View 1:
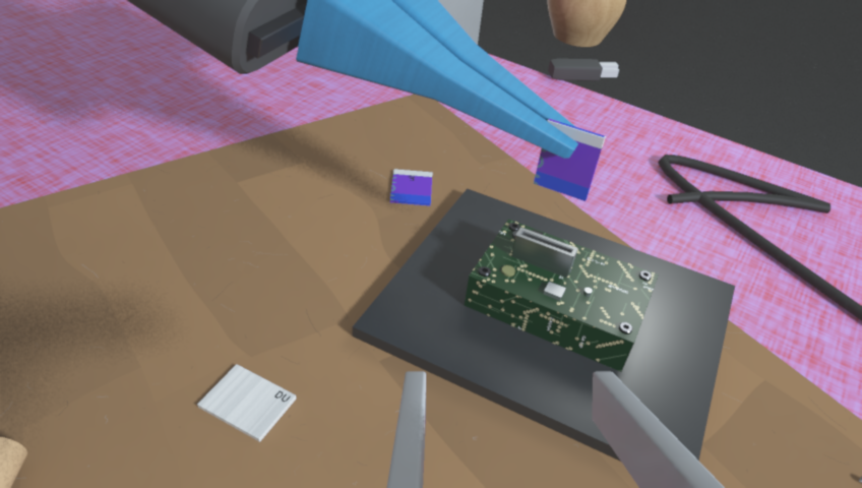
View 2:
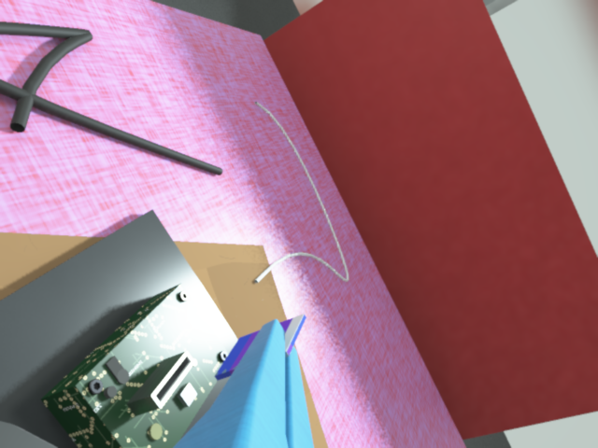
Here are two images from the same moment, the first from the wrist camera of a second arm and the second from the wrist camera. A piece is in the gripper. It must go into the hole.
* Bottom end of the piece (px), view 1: (559, 191)
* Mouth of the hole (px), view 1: (546, 241)
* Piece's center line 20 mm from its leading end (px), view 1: (569, 152)
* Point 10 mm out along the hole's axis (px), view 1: (550, 225)
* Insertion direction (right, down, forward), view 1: [-0.08, 0.75, 0.66]
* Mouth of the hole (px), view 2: (174, 377)
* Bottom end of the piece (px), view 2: (228, 358)
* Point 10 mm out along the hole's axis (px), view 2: (192, 371)
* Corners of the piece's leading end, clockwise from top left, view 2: (238, 337), (241, 341), (216, 380), (213, 376)
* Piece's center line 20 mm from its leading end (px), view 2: (270, 343)
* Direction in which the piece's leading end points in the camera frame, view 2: [-0.84, 0.39, 0.39]
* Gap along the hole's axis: 28.9 mm
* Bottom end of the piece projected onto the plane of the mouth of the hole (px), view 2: (174, 377)
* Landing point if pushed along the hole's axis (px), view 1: (546, 241)
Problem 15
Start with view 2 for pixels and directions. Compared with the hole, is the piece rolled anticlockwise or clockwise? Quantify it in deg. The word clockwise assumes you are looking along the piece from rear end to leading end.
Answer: 0°
